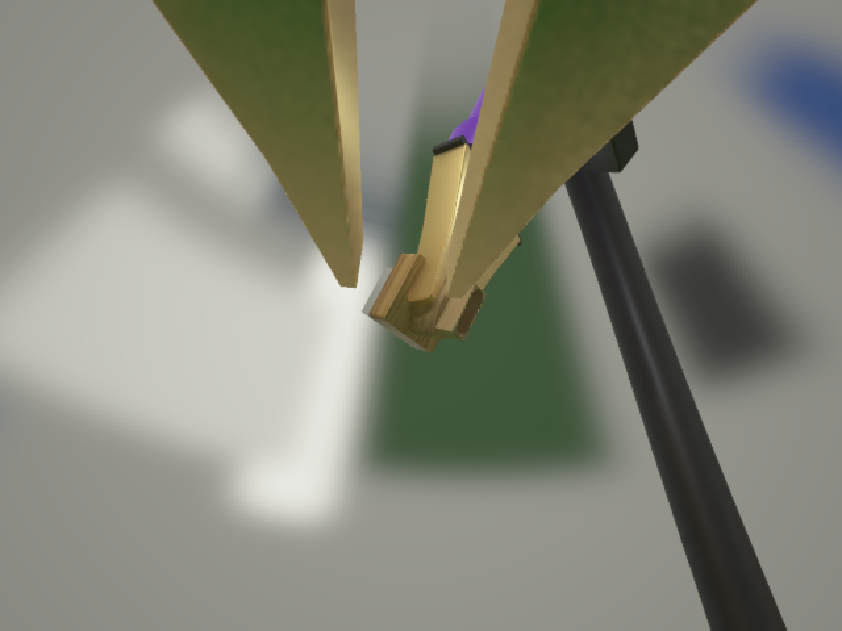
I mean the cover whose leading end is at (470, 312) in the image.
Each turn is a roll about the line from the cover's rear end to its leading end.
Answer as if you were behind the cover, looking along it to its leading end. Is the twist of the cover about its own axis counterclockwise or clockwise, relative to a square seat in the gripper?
clockwise
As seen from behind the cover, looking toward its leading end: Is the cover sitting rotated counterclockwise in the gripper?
no
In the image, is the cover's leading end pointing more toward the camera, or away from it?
toward
